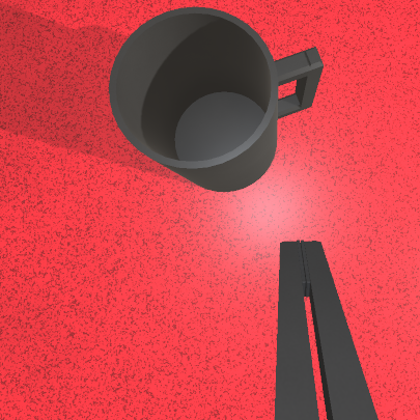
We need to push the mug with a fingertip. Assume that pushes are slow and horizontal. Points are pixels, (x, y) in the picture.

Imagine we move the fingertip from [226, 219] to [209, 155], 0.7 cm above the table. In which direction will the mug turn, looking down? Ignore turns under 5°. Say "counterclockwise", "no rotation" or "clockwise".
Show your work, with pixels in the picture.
In the picture, it goes mostly up.
The center of mass is at [223, 120]. Projected to the push's height, it's at [230, 134].
The push's line passes left of the center of mass.
Pushing up, left of the center of mass, turns it clockwise.
Answer: clockwise
